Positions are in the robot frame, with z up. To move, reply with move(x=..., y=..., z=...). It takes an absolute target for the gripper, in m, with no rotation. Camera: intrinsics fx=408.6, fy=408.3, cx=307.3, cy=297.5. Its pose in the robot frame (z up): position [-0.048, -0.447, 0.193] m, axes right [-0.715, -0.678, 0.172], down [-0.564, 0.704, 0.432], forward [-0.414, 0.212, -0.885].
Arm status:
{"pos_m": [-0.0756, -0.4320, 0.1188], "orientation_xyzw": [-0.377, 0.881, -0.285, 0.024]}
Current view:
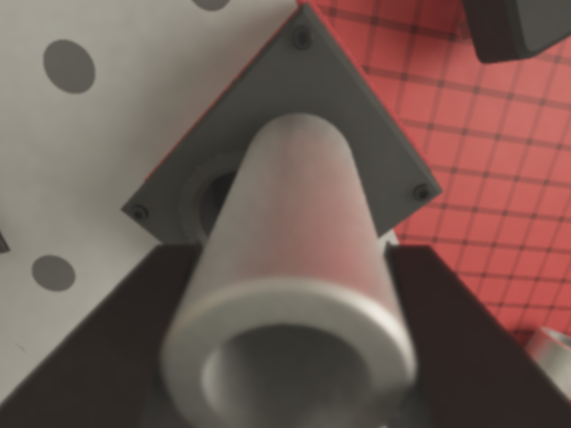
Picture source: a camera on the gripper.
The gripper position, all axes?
[-0.0756, -0.4320, 0.1188]

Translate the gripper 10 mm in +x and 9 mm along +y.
move(x=-0.0656, y=-0.4230, z=0.1188)

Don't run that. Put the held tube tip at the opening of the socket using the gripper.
move(x=-0.0756, y=-0.4073, z=0.1084)
